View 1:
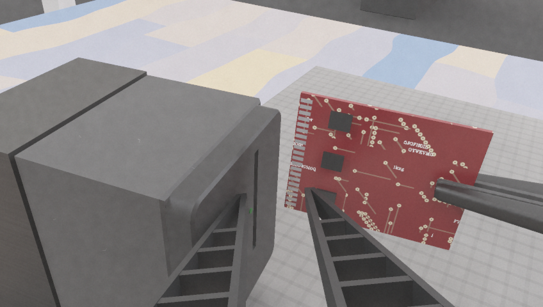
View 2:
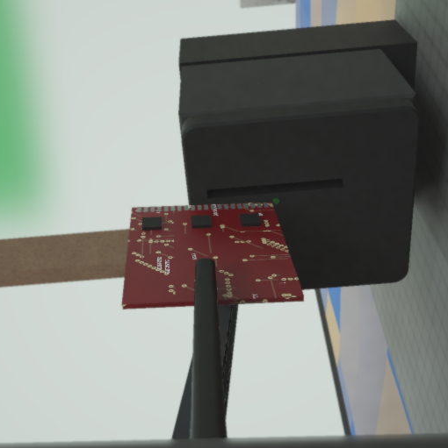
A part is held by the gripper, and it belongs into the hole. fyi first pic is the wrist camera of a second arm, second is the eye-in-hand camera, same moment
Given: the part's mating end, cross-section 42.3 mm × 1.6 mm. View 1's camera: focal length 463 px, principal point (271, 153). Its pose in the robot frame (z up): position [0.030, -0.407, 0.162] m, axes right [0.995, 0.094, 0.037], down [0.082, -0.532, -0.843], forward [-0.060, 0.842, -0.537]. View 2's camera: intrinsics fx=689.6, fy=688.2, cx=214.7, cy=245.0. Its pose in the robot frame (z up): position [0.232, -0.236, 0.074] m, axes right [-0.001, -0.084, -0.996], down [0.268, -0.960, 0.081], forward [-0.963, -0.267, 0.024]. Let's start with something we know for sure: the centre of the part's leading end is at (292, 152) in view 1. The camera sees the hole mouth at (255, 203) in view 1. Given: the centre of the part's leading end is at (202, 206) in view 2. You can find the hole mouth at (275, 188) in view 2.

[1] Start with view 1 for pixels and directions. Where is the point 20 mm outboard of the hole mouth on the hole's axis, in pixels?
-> (309, 218)
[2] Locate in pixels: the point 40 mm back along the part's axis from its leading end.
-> (418, 182)
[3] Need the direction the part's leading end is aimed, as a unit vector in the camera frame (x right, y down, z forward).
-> [-0.95, -0.23, 0.20]
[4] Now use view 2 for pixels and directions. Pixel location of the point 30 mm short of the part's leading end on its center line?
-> (207, 252)
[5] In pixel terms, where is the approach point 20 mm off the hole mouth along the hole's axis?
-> (282, 219)
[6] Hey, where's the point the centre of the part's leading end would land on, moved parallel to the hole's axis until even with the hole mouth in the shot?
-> (201, 189)
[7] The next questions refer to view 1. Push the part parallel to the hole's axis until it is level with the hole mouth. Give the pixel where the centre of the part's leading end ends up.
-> (258, 144)
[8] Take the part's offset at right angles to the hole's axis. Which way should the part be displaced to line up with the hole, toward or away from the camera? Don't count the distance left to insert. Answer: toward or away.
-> away
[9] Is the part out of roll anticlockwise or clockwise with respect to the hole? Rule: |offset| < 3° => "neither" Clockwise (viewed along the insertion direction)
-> Clockwise
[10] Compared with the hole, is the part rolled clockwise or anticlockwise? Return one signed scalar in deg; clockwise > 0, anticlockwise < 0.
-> +4
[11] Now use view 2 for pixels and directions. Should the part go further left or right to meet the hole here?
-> right
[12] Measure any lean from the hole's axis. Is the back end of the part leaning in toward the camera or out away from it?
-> toward
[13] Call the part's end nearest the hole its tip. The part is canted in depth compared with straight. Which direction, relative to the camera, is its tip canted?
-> Away from the camera
